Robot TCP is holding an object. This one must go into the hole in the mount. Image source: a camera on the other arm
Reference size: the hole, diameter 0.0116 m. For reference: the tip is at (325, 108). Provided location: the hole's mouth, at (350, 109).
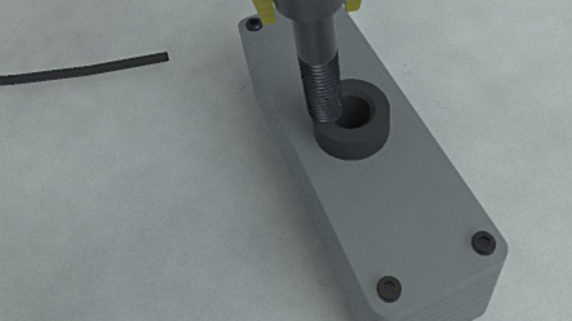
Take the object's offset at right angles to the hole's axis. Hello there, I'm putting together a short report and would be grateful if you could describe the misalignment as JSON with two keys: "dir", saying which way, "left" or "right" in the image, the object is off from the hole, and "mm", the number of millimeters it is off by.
{"dir": "left", "mm": 6.9}
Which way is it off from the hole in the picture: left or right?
Left
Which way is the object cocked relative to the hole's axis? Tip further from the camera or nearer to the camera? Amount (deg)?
further, 6.6°
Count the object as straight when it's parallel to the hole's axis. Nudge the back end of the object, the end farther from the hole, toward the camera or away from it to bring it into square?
Away from it
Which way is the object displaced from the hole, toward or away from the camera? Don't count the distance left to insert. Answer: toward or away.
toward
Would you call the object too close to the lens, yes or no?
Yes
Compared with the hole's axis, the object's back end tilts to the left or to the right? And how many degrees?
left, 0.6°
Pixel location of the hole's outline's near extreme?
(352, 126)
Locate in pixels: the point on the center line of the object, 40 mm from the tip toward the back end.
(312, 17)
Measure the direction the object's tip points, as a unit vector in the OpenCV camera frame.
[0.07, 0.60, 0.79]
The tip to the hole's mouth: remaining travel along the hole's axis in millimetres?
2.1 mm
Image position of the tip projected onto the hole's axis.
(350, 104)
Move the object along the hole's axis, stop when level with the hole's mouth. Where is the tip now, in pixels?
(325, 113)
